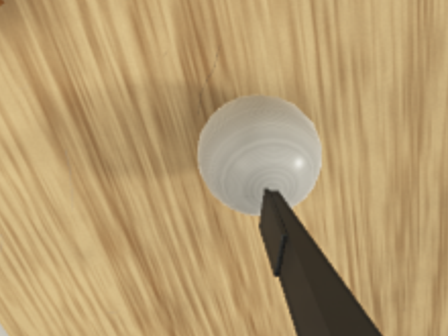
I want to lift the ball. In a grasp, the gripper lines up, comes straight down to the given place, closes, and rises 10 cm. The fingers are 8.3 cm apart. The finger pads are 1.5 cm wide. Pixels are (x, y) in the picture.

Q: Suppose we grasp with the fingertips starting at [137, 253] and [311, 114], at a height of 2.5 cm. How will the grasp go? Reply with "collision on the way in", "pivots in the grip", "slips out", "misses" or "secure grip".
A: secure grip
